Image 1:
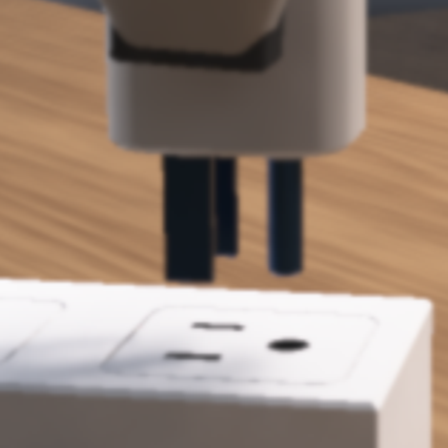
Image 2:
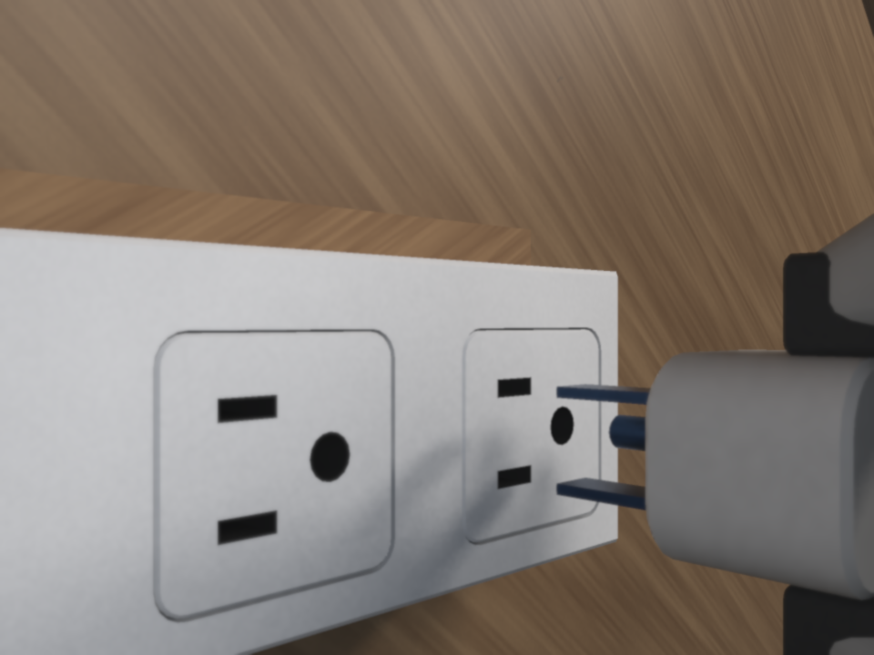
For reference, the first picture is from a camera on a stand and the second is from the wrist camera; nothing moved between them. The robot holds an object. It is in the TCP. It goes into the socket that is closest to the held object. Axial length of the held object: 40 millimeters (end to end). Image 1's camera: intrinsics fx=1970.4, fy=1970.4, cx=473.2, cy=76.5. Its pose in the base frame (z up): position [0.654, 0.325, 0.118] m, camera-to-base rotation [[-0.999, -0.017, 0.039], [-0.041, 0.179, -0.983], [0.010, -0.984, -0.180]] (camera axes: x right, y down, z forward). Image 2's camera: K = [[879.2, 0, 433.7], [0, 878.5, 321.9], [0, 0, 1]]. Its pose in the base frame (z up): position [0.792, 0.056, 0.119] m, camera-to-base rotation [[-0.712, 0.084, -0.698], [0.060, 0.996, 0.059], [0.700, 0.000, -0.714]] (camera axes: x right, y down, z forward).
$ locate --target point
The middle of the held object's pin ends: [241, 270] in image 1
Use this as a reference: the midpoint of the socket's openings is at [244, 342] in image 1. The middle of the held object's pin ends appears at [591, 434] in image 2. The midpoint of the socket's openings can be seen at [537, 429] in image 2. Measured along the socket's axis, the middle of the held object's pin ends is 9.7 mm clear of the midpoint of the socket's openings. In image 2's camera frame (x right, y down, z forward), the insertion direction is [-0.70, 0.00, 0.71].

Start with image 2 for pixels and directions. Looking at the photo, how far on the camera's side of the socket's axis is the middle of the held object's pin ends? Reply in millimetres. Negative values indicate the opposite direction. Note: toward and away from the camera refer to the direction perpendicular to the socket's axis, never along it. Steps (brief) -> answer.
Image 2: tip at [591, 434], socket at [537, 429]
Image 1: tip at [241, 270], socket at [244, 342]
Let g be the gap along the axis, d the offset away from image 2's camera, and s the offset downward in image 2
s ≈ 0.0 mm
In image 2 it looks 7.5 mm out along the axis: 0.78 g + 0.62 d = 7.5
In image 1 it looks -0.2 mm across the axis (right is positive): 0.92 d - 0.39 s = -0.2
Solving: g = 9.8 mm, d = -0.2 mm
Answer: 0.2
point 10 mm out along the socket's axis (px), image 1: [243, 269]
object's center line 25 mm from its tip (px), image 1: [238, 81]
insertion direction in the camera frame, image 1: [-0.01, 0.98, 0.18]
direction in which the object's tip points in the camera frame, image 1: [-0.01, 0.98, 0.18]
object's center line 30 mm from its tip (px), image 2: [810, 459]
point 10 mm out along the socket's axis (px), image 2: [594, 435]
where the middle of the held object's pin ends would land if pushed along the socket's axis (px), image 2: [536, 428]
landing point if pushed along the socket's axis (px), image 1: [242, 342]

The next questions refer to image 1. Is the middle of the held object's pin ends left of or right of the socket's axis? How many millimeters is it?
left, 0.2 mm
